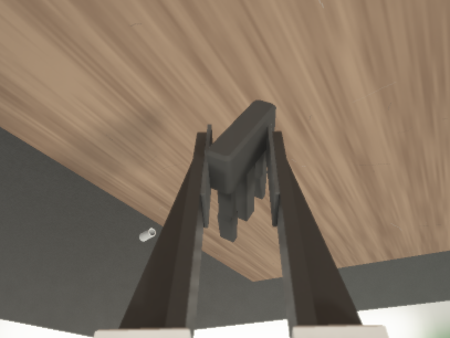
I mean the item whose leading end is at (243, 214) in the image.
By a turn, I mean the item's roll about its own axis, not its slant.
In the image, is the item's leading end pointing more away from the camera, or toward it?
Away

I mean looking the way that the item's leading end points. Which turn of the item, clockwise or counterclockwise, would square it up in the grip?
Counterclockwise
